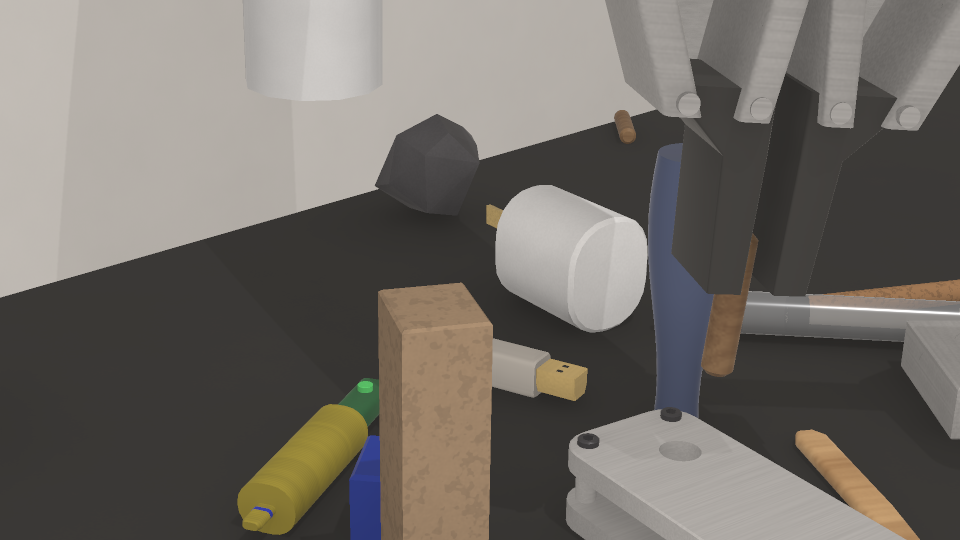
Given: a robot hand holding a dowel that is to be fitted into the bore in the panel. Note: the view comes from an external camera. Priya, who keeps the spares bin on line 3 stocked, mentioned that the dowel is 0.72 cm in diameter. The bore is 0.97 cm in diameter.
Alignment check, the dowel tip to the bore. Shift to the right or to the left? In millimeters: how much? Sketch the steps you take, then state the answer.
Tip at [716, 372], bore at [680, 450]
Gap along the axis ≈ 20.8 mm
Pushed straight in, it lands at [709, 454]
Its miss has a component of 29.1 px to the right
Scale that way ≈ 4.42 px/mm
Offset = 29.1 / 4.42 = 6.6 mm
Answer: left, 6.6 mm
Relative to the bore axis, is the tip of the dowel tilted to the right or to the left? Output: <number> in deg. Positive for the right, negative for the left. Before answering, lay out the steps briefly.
Tip at [716, 372]
10 mm back along its center line: [723, 331]
If it were straight, that would be at [719, 331]
The difference has a component of 4.4 px to the right
At about 4.6 px/mm, that's 4.4 / 4.6 = 1.0 mm
Its back end leans asin(1.0 / 10) = 6° that way, so its tip points to the left
Answer: -6
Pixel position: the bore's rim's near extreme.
[679, 461]
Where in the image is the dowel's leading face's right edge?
[726, 374]
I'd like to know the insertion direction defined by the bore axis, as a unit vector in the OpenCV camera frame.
[-0.01, 0.93, 0.37]
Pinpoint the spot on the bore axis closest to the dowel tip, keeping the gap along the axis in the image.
[686, 369]
